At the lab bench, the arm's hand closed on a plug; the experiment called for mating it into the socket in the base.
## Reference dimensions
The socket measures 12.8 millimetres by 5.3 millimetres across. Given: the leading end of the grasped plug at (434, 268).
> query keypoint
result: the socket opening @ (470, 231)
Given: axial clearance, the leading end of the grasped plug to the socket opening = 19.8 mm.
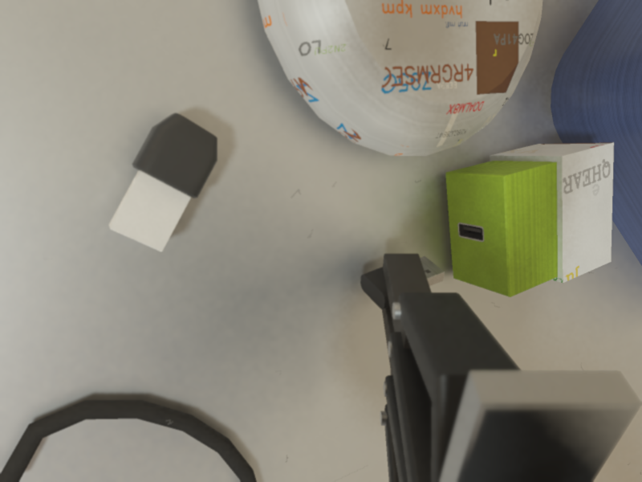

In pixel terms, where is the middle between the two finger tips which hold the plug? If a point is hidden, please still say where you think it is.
(398, 276)
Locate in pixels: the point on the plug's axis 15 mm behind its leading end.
(403, 279)
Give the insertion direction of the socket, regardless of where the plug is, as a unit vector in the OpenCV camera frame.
[0.87, -0.25, 0.42]
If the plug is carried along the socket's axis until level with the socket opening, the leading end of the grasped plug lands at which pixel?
(471, 254)
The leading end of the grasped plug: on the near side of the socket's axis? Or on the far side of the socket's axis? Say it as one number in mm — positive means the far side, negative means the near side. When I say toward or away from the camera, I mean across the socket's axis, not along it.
4.5
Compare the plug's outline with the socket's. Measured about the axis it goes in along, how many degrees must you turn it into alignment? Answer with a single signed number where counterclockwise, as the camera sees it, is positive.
+20 degrees
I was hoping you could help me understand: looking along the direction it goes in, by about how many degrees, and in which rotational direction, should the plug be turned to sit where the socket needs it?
20° counterclockwise
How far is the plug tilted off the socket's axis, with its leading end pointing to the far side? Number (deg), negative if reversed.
-1
